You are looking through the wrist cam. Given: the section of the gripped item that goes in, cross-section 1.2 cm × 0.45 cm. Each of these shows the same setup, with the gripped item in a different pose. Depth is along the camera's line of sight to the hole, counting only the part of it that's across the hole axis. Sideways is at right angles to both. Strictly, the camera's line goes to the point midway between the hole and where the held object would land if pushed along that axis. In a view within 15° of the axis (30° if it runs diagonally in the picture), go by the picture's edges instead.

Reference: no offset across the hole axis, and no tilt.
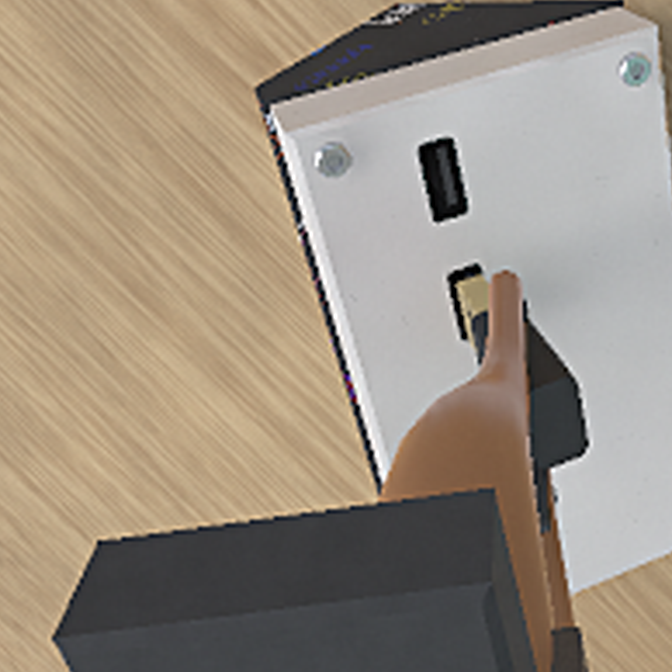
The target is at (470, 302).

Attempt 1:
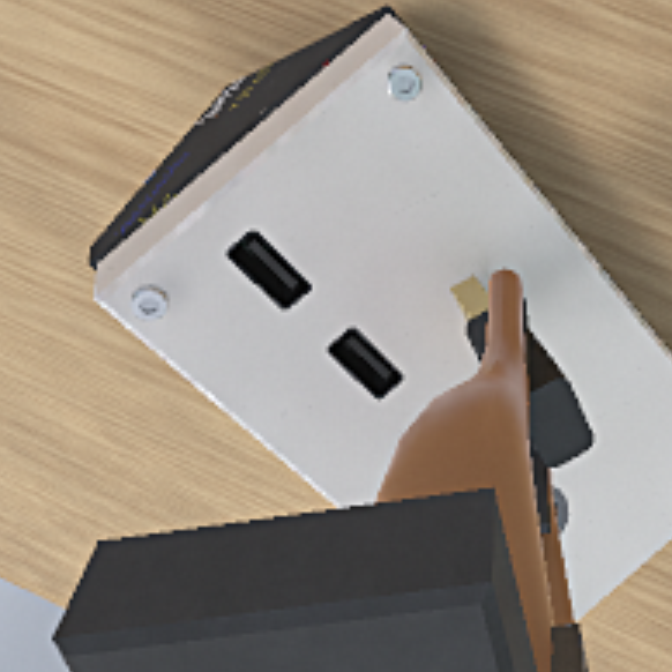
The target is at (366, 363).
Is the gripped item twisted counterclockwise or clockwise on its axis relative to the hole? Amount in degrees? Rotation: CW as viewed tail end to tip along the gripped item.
clockwise, 14 degrees

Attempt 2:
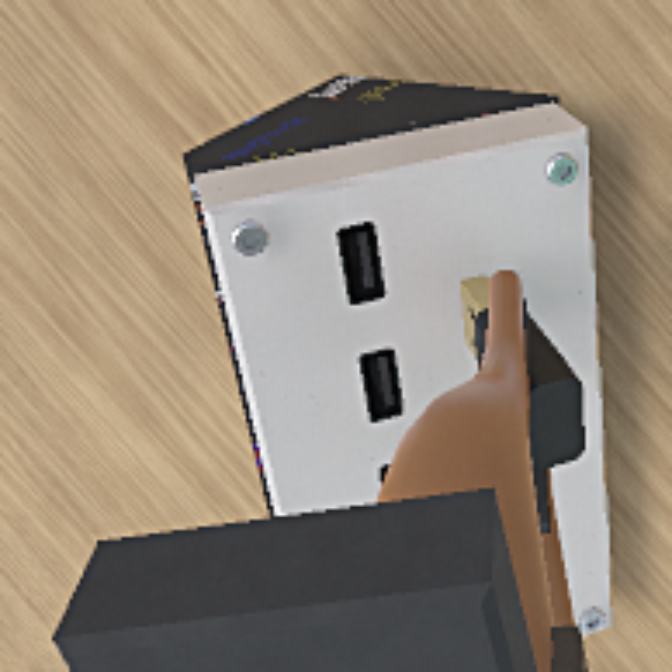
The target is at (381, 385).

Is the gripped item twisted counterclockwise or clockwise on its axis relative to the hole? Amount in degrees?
clockwise, 1 degree

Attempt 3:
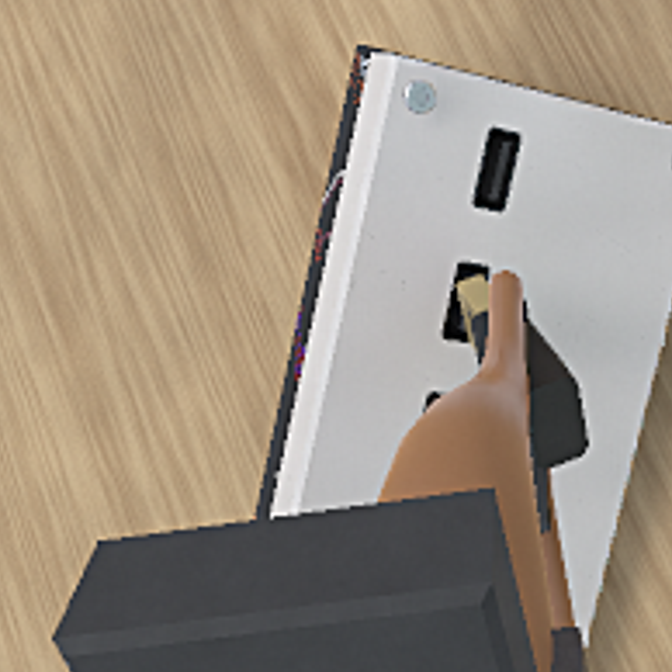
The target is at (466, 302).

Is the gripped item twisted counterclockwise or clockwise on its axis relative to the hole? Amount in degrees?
counterclockwise, 29 degrees

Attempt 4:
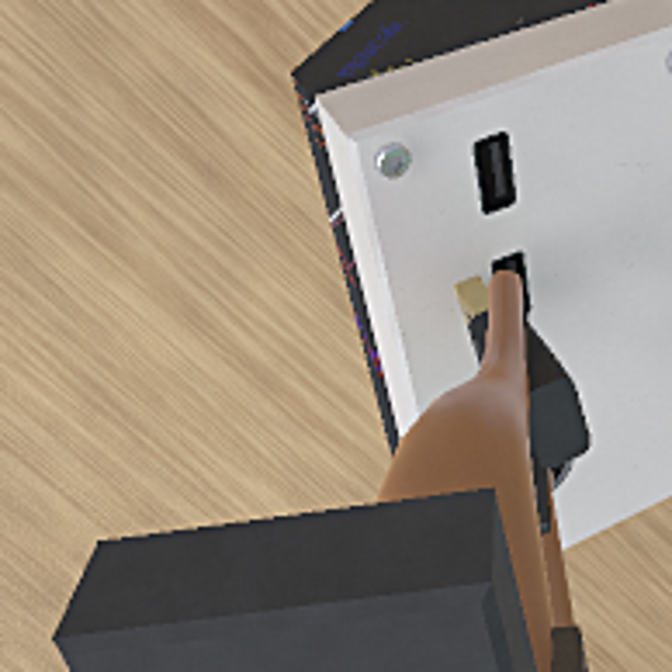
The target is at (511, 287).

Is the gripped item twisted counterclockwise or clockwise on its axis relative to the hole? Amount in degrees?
counterclockwise, 5 degrees

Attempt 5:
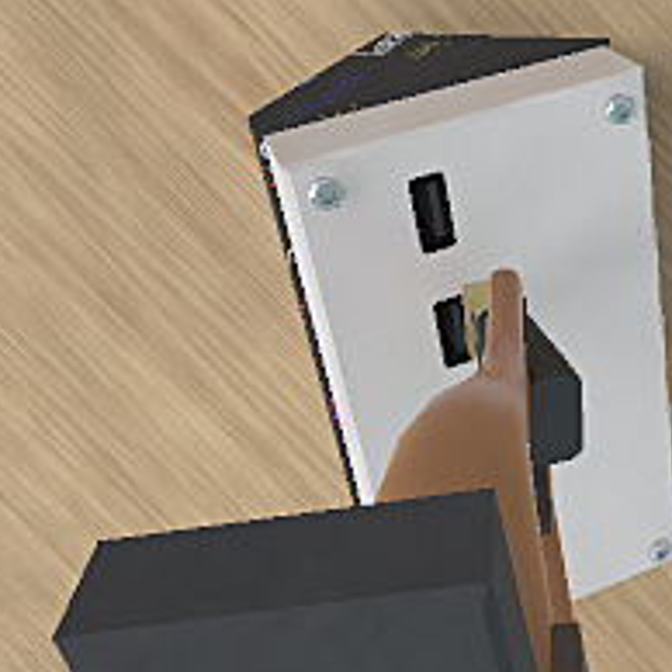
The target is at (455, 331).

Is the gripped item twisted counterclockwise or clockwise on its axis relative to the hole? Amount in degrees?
clockwise, 6 degrees

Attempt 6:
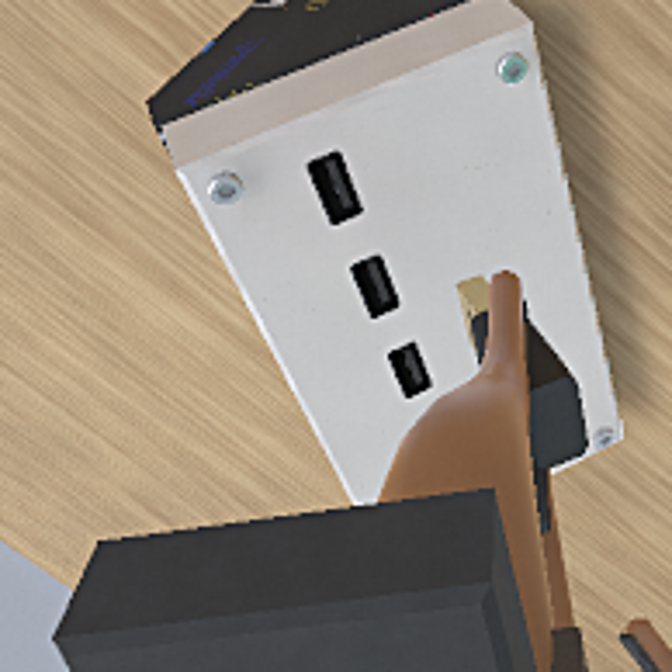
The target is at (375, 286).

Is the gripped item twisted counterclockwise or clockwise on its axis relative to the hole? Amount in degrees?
clockwise, 7 degrees

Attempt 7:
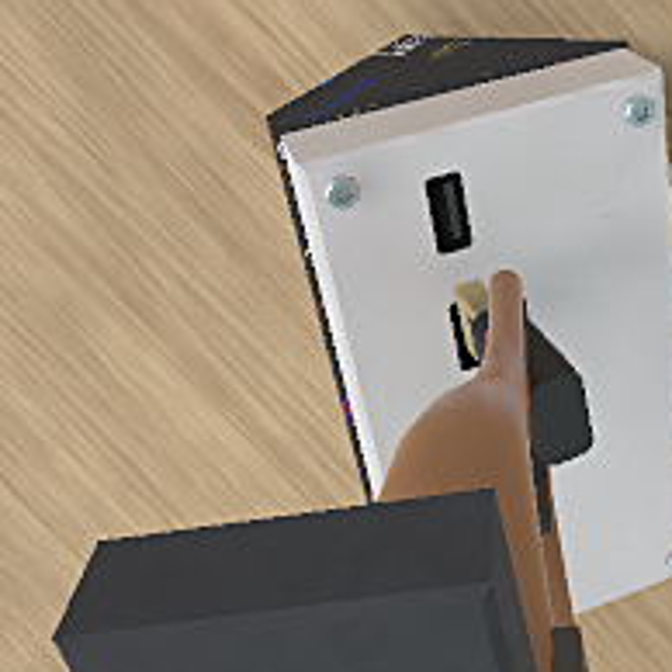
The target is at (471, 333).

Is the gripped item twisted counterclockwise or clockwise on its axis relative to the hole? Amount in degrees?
counterclockwise, 2 degrees
